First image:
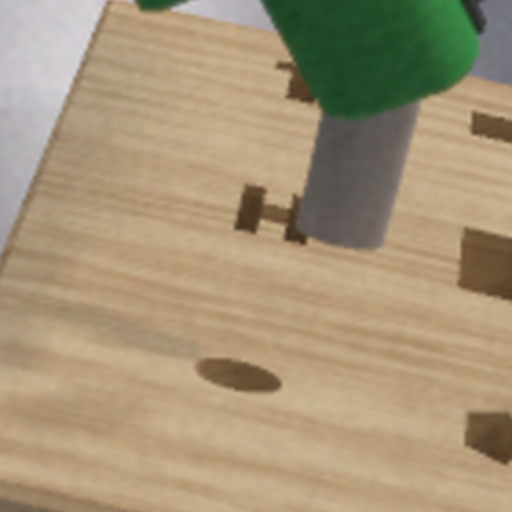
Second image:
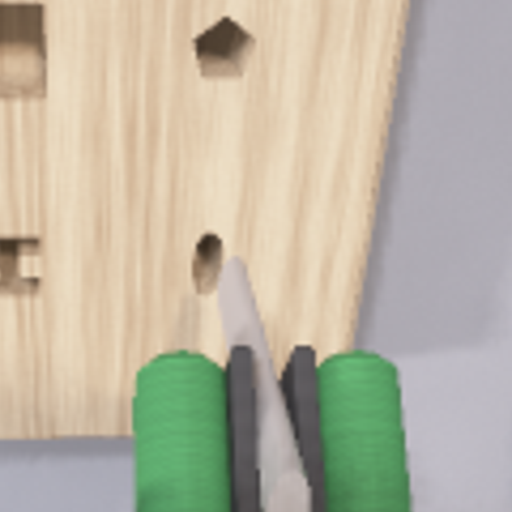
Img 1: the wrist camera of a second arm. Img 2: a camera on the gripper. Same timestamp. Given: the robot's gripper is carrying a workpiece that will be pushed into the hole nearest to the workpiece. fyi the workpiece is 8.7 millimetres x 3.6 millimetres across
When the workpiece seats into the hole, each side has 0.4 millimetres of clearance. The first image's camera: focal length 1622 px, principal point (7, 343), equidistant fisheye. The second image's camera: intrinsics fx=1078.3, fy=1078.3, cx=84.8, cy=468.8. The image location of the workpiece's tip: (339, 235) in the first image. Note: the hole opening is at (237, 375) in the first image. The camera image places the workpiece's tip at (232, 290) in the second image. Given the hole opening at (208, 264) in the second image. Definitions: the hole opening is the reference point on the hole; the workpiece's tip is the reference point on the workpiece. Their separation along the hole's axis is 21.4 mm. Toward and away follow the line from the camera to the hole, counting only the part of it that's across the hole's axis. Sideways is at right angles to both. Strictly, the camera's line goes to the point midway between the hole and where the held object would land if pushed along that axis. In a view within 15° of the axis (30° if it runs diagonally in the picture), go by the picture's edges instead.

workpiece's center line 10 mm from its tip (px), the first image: (360, 151)
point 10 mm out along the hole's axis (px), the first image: (253, 307)
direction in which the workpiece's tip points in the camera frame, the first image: [-0.06, 0.73, 0.69]
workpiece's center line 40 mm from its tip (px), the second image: (283, 496)
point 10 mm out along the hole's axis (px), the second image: (218, 297)
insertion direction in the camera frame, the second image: [-0.04, -0.58, 0.81]
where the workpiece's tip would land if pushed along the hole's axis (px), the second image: (208, 218)
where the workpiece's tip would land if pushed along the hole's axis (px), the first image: (299, 387)
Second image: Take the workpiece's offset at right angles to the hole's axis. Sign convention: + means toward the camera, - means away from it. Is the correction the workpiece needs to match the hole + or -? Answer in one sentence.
The correction is -.
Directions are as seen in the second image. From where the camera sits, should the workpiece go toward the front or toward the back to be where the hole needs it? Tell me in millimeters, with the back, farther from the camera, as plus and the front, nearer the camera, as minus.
+6.4 mm
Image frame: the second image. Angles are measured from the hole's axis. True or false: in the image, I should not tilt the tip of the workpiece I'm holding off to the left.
False
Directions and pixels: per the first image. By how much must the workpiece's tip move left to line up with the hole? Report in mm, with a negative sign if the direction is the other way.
6.6
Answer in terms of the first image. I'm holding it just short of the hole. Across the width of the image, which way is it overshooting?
To the right.
